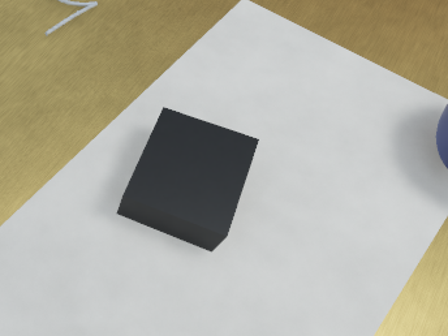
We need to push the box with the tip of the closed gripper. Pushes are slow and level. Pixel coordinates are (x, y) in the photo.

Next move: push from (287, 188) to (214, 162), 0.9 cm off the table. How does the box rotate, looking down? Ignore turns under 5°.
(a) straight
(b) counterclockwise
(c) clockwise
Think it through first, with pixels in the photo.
In the photo, it goes mostly left.
The center of mass is at (186, 177). Projected to the push's height, it's at (184, 181).
The push's line passes above the center of mass.
Pushing left, above the center of mass, turns it counterclockwise.
Answer: b
